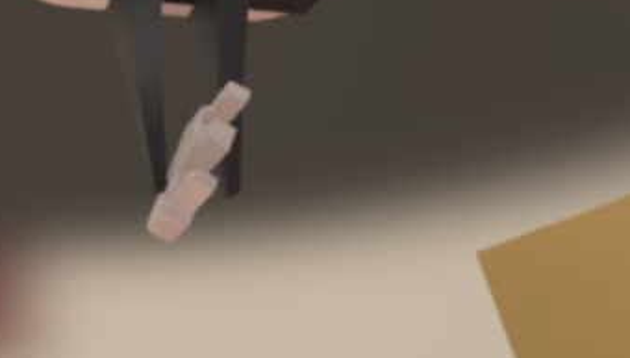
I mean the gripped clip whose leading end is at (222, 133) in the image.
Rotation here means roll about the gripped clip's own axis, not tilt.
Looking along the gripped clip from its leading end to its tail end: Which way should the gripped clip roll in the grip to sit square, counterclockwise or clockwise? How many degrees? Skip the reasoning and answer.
counterclockwise, 25°
